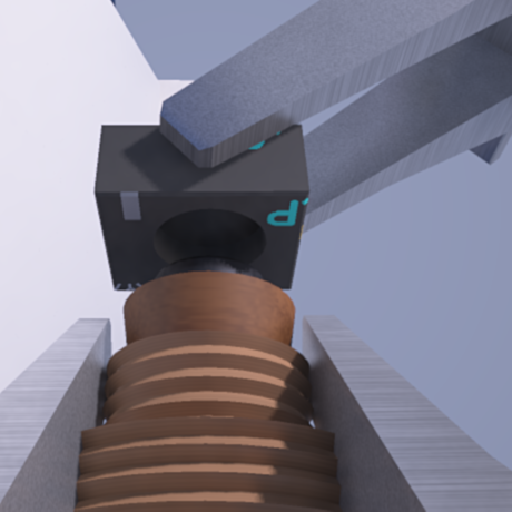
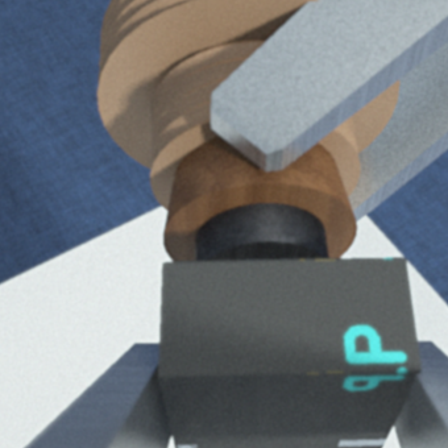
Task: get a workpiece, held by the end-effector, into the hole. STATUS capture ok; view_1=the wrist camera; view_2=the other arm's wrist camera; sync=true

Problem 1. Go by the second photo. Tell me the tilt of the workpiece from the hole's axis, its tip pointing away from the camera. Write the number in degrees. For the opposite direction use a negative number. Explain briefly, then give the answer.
Tip at (263,274)
30 mm back along its center line: (251,119)
If it were straight, that would be at (257,117)
The difference has a component of 1.6 px farther from the camera
At about 3.63 px/mm, that's 1.6 / 3.63 = 0.4 mm
Its back end leans asin(0.4 / 30) = 1° that way, so its tip points closer to the camera
Final answer: -1
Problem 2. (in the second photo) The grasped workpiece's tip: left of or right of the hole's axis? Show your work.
Tip at (263,274), hole at (290,310)
Gap along the axis ≈ 6.3 mm
Pushed straight in, it lands at (264,311)
Its miss has a component of 25.6 px left
Scale that way ≈ 6.76 px/mm
Offset = 25.6 / 6.76 = 3.8 mm
Final answer: left
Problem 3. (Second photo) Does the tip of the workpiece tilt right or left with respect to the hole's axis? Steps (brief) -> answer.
Tip at (263,274)
30 mm back along its center line: (251,119)
If it were straight, that would be at (257,117)
The difference has a component of 6.3 px left
At about 5.85 px/mm, that's 6.3 / 5.85 = 1.1 mm
Its back end leans asin(1.1 / 30) = 2° that way, so its tip points right
Final answer: right
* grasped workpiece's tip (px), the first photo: (209,283)
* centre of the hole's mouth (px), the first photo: (210,243)
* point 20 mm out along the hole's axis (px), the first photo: (211,342)
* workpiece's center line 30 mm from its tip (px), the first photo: (207,450)
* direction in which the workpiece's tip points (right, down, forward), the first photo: [0.01, -0.82, 0.57]
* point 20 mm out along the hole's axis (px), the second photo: (284,197)
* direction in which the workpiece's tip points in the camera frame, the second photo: [0.08, 0.84, -0.54]
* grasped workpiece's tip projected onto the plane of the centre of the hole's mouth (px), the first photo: (209,254)
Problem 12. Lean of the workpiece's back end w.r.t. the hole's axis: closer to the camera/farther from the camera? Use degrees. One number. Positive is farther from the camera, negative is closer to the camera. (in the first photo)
+2
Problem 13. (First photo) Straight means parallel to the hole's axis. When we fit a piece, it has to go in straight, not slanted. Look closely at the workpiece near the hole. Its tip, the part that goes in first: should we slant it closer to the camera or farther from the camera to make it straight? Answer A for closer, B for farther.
B
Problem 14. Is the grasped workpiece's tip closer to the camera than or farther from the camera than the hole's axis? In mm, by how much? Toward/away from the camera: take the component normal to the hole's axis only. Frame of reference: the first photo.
farther, 3.8 mm
